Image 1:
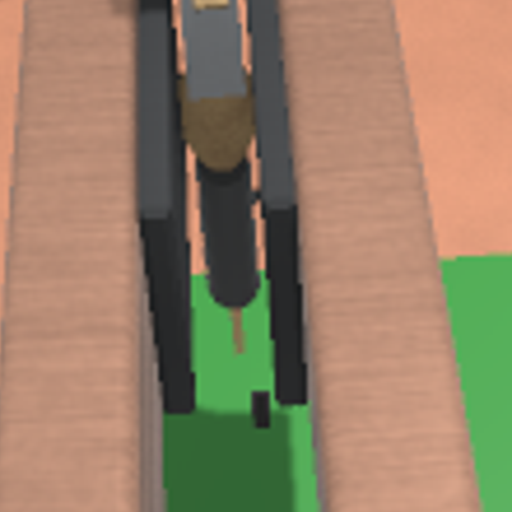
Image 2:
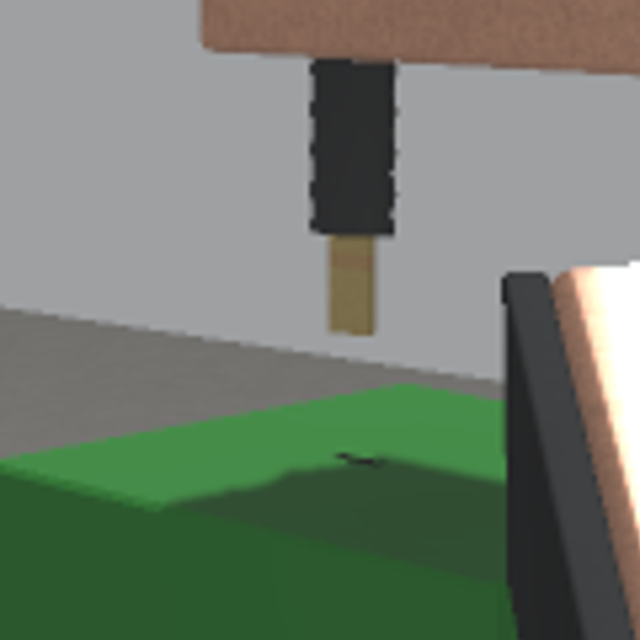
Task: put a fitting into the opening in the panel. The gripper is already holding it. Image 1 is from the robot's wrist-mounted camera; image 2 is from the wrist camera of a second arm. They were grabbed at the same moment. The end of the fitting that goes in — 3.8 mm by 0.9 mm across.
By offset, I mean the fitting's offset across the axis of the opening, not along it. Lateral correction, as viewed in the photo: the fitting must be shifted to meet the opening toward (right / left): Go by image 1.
Right
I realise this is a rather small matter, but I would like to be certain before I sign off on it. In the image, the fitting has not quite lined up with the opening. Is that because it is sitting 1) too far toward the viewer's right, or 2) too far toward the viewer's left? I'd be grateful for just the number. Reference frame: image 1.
2
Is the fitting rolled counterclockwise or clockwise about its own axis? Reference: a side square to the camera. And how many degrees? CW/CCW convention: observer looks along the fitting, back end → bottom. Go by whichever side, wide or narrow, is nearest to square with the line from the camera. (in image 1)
Hard to tell from this view: probably between 8 degrees clockwise and 26 degrees counterclockwise. I'd look again from closer, or from another side.
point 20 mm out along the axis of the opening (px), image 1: [250, 259]
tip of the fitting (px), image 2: [351, 333]
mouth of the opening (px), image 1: [261, 409]
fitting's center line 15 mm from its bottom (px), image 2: [352, 134]
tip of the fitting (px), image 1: [238, 339]
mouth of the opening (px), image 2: [359, 459]
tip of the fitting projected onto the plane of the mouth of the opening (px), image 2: [346, 462]
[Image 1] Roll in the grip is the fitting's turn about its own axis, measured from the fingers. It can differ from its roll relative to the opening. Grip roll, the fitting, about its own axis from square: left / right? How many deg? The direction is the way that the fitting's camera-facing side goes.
Can't tell exactly from this view: somewhere between 12 degrees left and 20 degrees right. A closer look or another angle would help.
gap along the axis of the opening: 9.8 mm
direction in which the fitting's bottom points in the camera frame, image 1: [0.06, 0.86, 0.50]
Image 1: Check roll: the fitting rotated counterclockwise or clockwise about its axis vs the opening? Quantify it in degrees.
Unclear from this view: probably between 24 degrees clockwise and 7 degrees counterclockwise. A closer look or another angle would help.
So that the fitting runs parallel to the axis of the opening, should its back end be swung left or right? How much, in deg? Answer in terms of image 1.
right, 1 degree
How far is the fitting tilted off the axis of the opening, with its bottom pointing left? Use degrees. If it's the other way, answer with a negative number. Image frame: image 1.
-1
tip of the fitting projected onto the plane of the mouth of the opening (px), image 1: [244, 409]
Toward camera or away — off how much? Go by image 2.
1.1 mm toward the camera.
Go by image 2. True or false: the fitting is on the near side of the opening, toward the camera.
True
